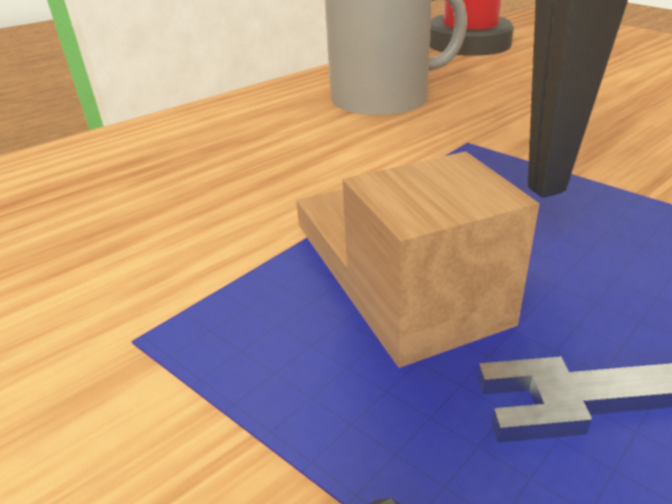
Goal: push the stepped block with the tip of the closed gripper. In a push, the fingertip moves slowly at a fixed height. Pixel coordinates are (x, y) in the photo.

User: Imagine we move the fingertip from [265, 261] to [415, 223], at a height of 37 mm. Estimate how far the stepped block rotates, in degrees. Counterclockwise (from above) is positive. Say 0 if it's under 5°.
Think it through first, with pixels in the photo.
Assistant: In the photo, it goes mostly right.
The center of mass is at [414, 247]. Projected to the push's height, it's at [415, 223].
The push's line passes through the center of mass.
Pushing right, through the center of mass, slides it with almost no turn.
Answer: 0
